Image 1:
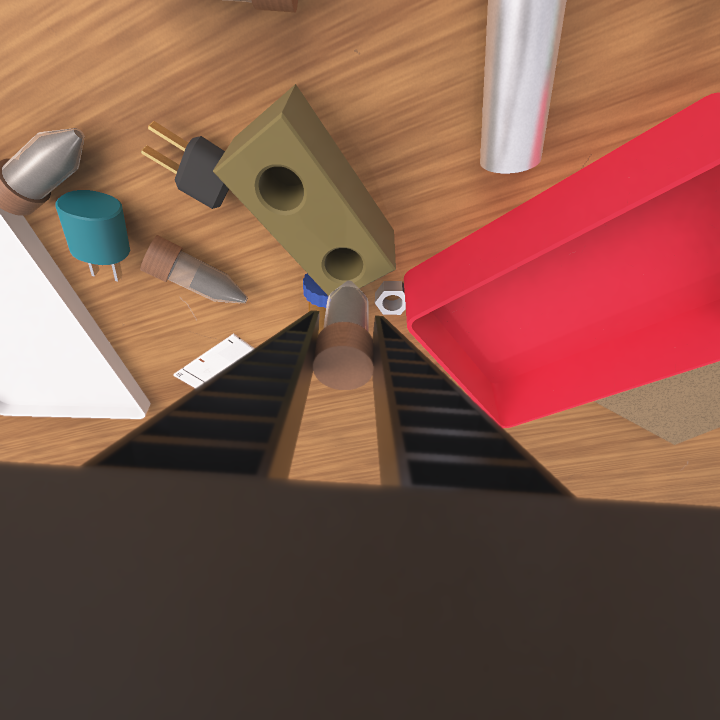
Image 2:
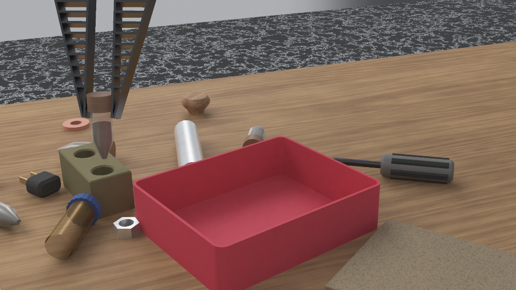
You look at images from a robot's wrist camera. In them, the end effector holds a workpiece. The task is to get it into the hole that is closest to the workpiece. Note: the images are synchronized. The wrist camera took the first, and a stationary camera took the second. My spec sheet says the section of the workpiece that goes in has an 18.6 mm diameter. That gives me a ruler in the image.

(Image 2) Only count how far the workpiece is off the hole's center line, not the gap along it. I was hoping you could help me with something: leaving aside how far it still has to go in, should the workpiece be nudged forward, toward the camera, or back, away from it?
back
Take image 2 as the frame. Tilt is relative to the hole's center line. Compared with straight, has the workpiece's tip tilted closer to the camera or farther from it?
Closer to the camera.
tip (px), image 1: (349, 284)
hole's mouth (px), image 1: (343, 266)
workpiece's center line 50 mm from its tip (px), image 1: (344, 353)
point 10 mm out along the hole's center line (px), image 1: (342, 278)
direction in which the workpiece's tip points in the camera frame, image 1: [0.02, -0.67, 0.74]
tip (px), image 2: (104, 159)
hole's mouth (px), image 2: (102, 170)
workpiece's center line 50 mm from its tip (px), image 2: (100, 103)
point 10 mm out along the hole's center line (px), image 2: (101, 159)
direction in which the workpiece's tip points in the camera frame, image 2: [0.00, 0.96, 0.29]
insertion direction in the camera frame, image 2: [0.02, 0.92, 0.39]
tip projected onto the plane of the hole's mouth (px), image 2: (105, 171)
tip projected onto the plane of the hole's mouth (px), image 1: (350, 270)
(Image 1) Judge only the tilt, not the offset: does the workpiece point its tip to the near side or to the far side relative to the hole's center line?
far side
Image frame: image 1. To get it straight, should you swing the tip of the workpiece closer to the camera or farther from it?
closer
